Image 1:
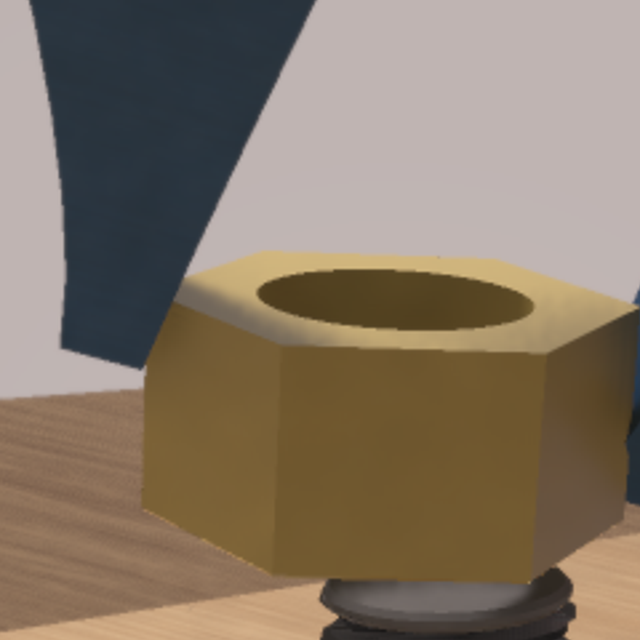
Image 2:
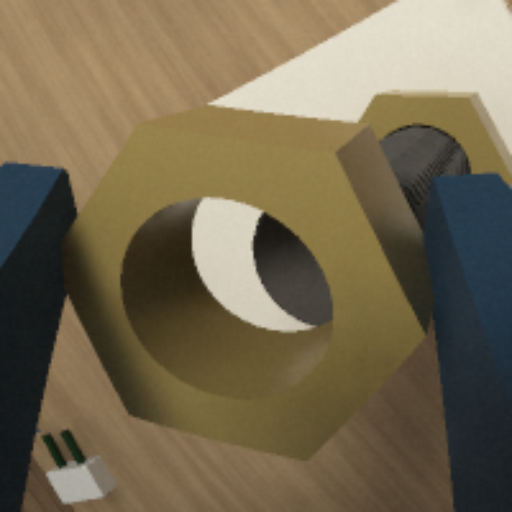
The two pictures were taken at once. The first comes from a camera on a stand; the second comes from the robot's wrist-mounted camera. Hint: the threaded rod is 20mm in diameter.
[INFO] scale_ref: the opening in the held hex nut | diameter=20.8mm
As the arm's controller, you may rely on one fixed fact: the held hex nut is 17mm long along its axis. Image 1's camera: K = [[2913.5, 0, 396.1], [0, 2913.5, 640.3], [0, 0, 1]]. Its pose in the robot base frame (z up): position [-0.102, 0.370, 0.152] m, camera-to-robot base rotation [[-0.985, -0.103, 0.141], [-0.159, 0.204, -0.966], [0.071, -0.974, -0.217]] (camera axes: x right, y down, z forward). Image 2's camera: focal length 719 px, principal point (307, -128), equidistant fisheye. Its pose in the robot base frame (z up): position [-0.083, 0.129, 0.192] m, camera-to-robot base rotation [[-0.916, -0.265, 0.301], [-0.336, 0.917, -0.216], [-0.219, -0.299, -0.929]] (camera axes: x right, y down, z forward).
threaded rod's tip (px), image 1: (447, 579)

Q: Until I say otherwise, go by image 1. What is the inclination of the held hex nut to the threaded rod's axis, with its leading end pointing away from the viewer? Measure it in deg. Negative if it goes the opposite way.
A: 2

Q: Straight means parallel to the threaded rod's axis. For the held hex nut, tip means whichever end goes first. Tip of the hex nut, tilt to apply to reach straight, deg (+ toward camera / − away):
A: 2°
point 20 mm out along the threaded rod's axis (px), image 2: (262, 312)
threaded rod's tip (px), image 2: (327, 257)
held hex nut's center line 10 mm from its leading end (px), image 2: (246, 279)
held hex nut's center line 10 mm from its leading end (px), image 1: (391, 389)

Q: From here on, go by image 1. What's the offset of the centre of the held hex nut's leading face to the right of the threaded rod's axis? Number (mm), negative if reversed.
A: -5

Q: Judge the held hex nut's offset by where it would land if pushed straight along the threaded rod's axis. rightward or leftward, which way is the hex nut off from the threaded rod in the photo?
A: leftward
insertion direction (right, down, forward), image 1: [0.02, 0.96, 0.29]
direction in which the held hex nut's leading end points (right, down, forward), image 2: [0.26, 0.19, 0.95]
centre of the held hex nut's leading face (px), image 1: (384, 517)
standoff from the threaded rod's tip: 5 mm

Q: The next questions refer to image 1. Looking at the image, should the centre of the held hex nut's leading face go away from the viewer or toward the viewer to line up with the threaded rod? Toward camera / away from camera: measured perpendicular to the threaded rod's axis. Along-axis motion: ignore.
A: toward
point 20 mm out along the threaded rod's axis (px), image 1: (442, 321)
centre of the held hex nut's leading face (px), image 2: (276, 250)
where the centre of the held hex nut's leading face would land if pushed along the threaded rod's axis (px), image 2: (291, 240)
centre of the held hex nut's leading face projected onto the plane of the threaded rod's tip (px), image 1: (385, 577)

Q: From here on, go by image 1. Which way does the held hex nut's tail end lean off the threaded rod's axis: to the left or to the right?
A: right

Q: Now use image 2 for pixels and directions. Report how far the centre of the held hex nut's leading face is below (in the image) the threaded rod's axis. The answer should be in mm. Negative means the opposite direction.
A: -2
